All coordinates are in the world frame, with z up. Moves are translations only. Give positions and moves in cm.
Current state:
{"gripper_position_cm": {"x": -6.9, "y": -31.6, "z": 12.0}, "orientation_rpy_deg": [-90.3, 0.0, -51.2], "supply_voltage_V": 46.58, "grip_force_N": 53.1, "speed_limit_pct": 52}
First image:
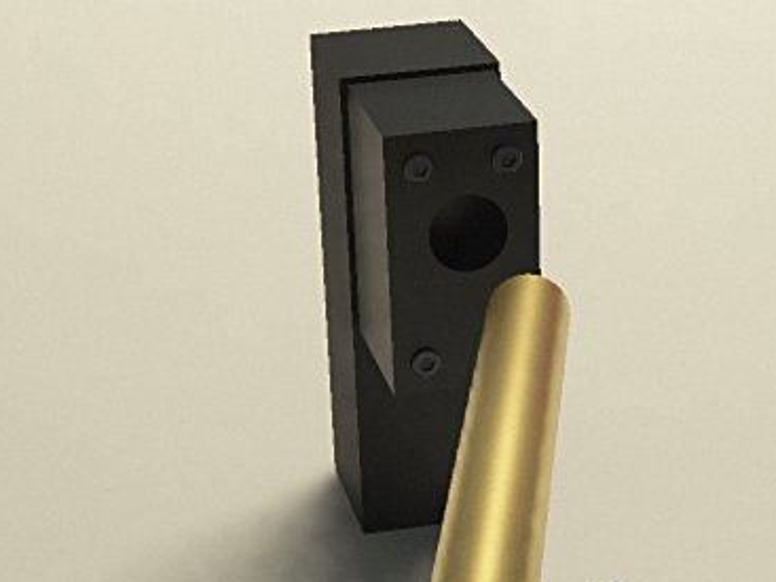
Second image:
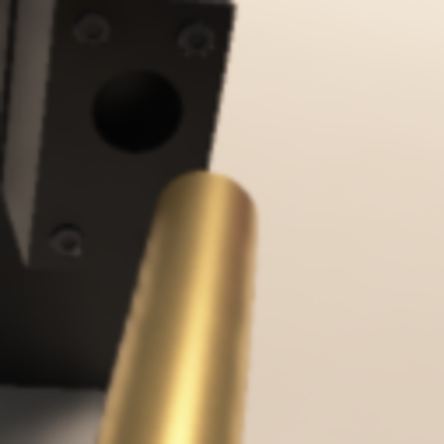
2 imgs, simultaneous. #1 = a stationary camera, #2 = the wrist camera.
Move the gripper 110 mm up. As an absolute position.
{"x": -6.9, "y": -31.6, "z": 23.0}
